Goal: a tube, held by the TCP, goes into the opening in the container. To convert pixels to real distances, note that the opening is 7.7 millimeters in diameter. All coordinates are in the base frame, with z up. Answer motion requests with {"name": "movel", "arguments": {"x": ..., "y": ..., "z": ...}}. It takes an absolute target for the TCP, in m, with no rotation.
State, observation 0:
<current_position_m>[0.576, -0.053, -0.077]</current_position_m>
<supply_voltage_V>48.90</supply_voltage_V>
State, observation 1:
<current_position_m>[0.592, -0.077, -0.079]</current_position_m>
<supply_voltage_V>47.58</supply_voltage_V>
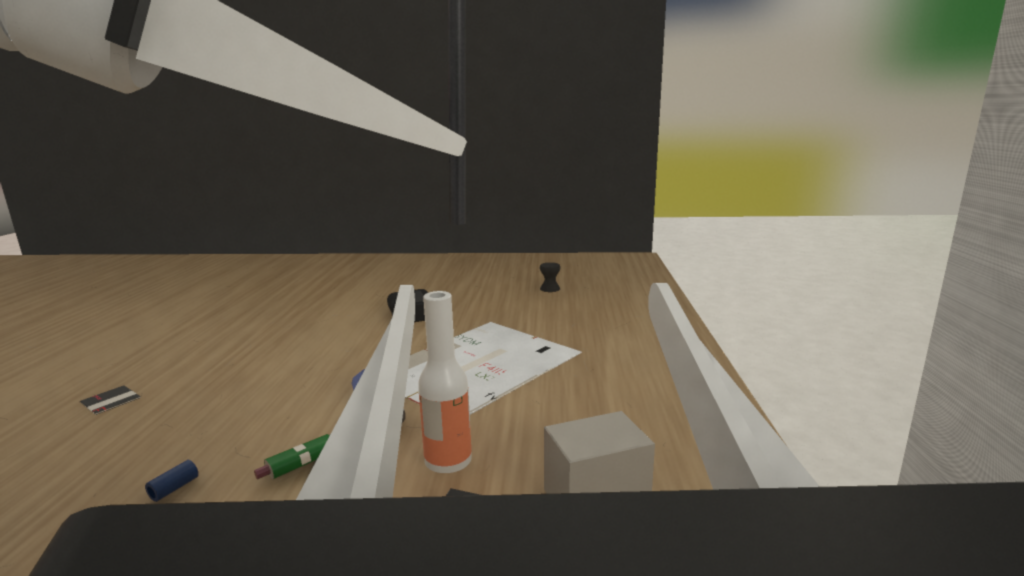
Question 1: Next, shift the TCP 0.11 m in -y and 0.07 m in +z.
{"name": "movel", "arguments": {"x": 0.592, "y": -0.187, "z": -0.009}}
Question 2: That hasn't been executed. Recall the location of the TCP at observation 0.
[0.576, -0.053, -0.077]
